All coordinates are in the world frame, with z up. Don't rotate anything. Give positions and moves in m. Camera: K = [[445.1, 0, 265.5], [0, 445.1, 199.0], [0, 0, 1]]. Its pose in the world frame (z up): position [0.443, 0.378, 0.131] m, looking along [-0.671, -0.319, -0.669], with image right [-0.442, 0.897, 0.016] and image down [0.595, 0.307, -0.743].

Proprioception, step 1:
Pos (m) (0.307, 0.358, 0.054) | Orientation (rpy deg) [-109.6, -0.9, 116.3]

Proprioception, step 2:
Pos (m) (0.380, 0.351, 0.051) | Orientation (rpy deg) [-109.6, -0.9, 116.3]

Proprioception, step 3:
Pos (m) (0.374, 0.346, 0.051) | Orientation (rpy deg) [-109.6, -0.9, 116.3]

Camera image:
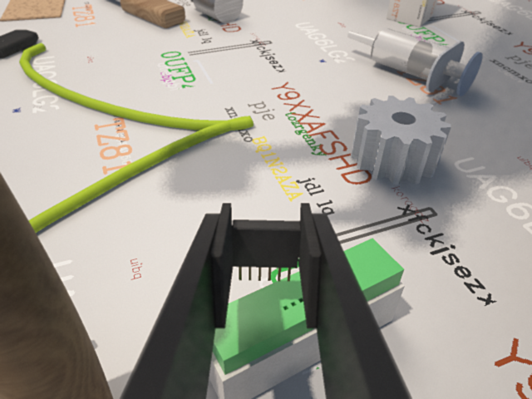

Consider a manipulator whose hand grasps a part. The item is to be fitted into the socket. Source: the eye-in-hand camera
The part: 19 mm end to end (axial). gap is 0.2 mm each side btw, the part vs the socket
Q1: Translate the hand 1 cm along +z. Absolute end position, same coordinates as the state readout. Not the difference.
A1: (0.374, 0.346, 0.061)
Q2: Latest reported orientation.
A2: [-109.6, -0.9, 116.3]
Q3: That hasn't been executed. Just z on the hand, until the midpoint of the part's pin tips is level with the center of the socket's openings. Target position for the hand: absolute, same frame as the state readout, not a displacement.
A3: (0.374, 0.346, 0.040)
